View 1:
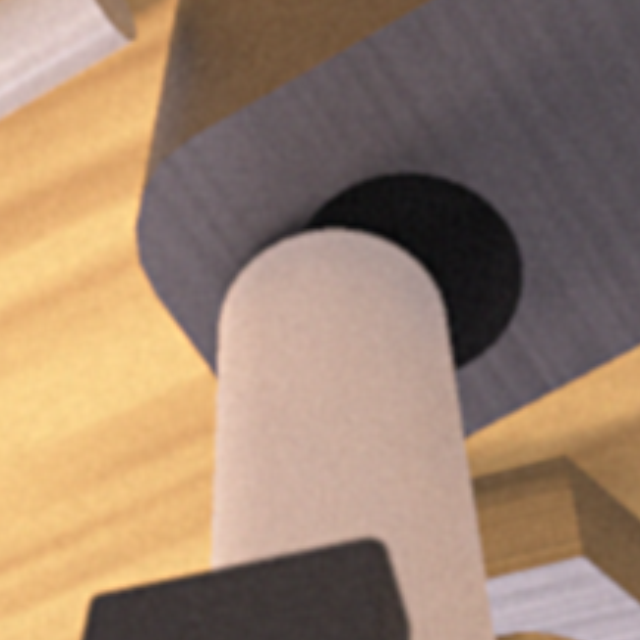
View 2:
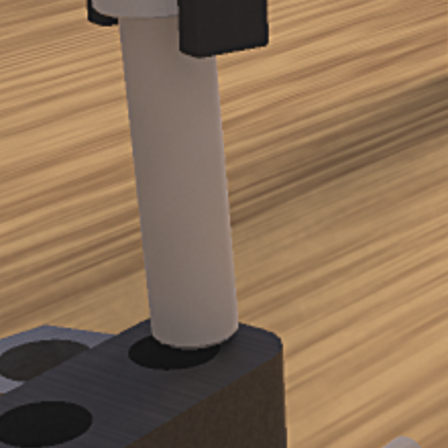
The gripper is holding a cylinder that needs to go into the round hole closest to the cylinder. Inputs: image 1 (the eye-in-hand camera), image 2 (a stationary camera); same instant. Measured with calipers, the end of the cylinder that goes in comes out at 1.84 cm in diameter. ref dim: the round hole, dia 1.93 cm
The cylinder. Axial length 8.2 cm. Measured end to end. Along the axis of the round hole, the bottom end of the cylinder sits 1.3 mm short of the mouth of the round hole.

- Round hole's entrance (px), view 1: [406, 278]
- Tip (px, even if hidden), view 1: [332, 325]
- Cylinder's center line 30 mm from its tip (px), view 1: [344, 521]
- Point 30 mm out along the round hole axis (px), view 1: [417, 470]
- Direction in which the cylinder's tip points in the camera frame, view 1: [-0.06, -0.42, 0.91]
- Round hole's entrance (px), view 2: [174, 350]
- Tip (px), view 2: [195, 332]
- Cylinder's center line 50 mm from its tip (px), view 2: [174, 106]
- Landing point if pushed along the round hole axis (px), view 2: [196, 338]
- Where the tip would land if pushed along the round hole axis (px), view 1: [332, 318]

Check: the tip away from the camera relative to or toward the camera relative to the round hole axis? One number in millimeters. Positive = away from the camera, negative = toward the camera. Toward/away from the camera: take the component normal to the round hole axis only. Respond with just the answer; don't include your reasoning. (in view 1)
3.5

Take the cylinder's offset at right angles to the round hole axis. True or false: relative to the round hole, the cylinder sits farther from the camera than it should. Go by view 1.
True

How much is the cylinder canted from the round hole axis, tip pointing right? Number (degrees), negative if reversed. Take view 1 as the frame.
-2

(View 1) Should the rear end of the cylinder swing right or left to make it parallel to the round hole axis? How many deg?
Left, 2 deg

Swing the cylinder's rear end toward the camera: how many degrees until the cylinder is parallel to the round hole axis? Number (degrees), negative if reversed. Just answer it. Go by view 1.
0

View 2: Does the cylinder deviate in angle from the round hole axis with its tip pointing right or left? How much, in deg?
Right, 2 deg

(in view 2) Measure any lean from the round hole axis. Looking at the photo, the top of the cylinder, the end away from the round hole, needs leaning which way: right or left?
right
